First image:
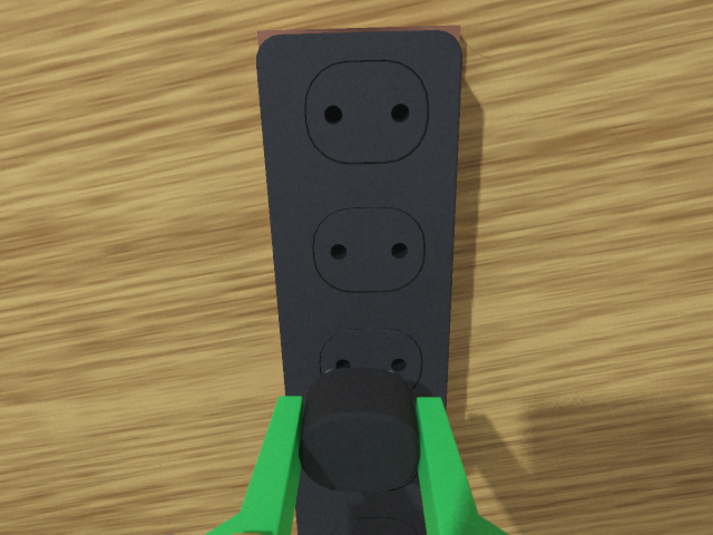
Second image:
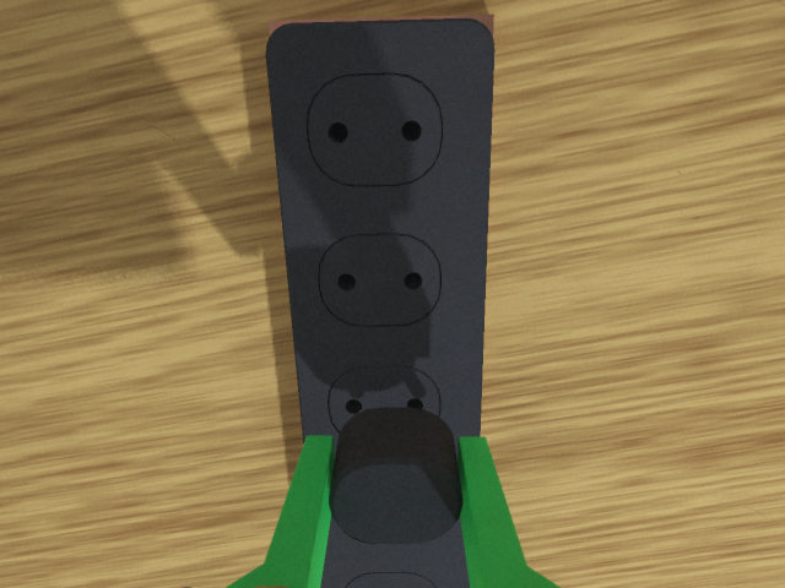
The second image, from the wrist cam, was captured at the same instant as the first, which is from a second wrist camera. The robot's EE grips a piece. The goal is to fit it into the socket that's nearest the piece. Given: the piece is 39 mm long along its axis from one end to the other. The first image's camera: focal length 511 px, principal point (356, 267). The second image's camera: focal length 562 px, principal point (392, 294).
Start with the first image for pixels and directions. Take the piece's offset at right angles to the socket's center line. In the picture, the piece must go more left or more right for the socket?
More right
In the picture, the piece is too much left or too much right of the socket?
Too much left
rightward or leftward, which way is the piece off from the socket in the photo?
leftward
